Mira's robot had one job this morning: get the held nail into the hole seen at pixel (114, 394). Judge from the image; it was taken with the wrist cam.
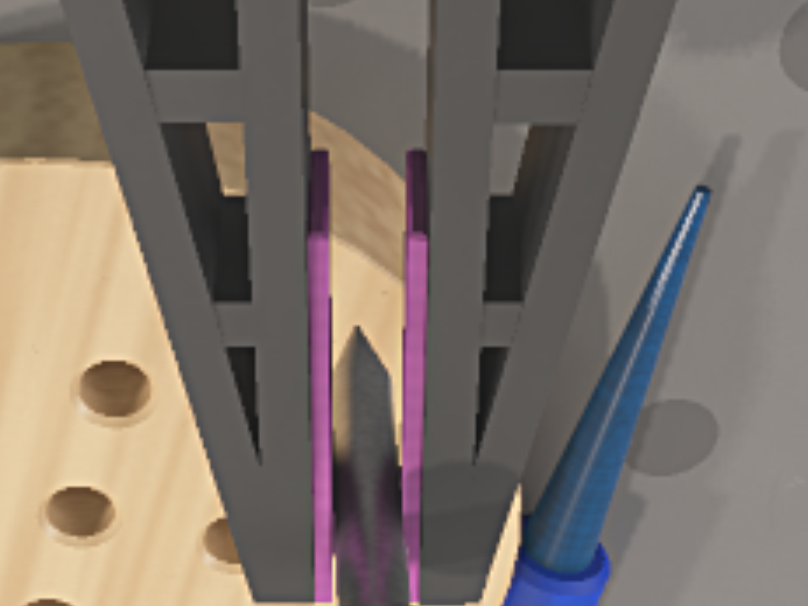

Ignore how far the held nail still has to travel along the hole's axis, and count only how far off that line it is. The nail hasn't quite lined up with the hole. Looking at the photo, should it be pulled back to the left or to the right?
It should be pulled back to the left.

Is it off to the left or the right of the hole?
right

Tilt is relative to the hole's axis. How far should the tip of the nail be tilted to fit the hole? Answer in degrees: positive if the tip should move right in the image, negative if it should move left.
-2°

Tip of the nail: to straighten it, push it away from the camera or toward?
Toward

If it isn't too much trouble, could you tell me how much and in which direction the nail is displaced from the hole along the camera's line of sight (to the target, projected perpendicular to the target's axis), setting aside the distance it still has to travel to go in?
14 mm toward the camera

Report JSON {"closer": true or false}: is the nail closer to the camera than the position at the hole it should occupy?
{"closer": true}
